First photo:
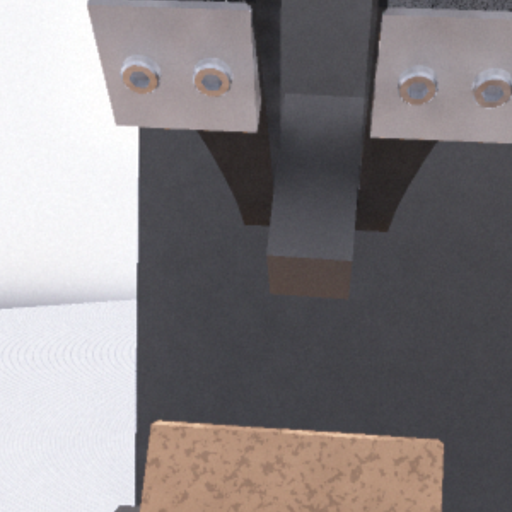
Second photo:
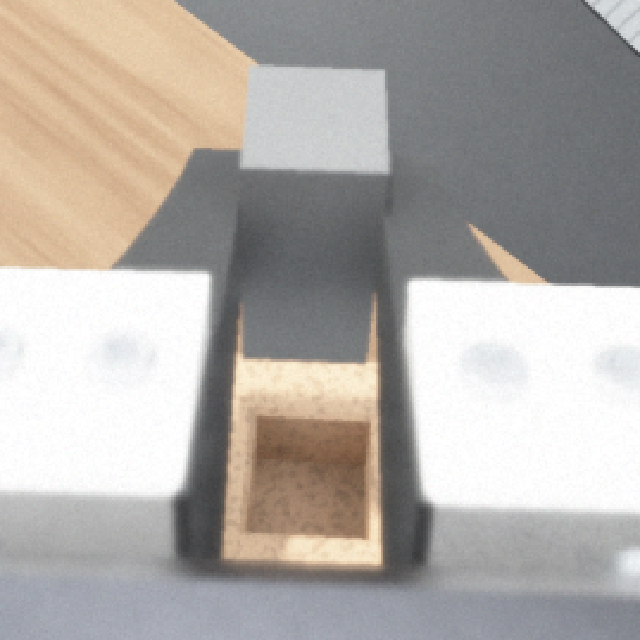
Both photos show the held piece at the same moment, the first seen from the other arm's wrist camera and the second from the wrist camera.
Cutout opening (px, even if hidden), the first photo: (303, 450)
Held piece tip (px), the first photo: (309, 278)
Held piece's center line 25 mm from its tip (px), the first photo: (322, 137)
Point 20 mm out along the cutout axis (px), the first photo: (314, 313)
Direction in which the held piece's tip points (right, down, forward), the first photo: [-0.10, 0.94, -0.32]
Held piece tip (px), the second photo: (305, 309)
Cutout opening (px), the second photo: (310, 472)
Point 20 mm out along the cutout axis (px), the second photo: (315, 386)
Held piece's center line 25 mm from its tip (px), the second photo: (314, 141)
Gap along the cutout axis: 27.4 mm
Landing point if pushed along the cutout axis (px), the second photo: (300, 434)
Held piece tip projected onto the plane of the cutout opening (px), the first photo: (294, 456)
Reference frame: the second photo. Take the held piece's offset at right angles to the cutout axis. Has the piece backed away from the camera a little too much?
Yes
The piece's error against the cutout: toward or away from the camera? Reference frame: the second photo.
Away
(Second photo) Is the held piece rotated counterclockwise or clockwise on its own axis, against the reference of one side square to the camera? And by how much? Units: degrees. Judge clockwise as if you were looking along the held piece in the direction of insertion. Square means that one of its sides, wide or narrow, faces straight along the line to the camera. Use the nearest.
Counterclockwise, 1°
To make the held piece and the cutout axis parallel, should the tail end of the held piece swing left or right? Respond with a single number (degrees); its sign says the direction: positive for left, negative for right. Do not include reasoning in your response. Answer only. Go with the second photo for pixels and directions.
0
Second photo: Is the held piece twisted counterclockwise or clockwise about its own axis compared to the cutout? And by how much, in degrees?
Counterclockwise, 2°
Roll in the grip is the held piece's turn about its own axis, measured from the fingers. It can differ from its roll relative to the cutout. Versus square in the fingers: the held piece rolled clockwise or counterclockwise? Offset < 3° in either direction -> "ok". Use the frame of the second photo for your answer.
ok
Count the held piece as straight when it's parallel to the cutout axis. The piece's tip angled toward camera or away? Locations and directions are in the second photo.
toward
